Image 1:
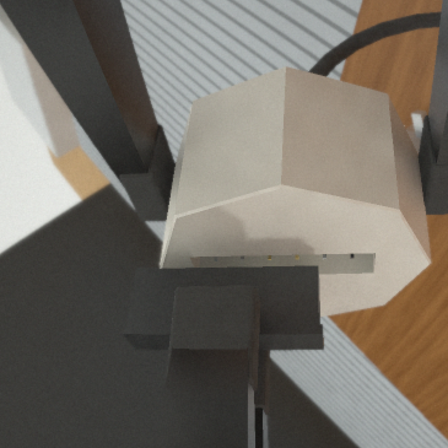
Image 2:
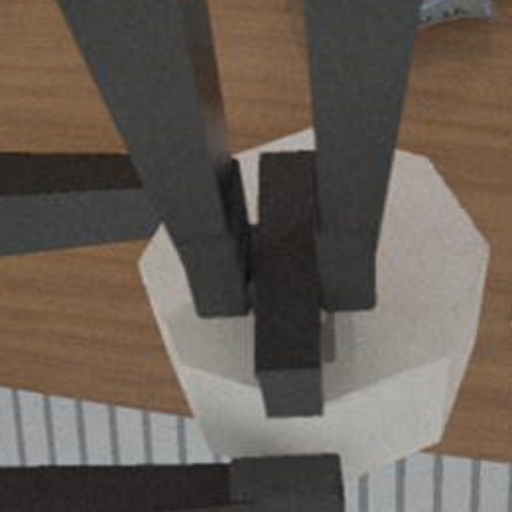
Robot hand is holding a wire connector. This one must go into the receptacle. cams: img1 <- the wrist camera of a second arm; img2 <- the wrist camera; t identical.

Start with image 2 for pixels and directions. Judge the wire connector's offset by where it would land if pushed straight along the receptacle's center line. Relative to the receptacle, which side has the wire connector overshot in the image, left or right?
Left
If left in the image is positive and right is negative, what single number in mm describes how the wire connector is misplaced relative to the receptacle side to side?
+3 mm
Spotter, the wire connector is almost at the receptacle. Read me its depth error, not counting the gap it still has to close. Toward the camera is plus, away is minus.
+11 mm
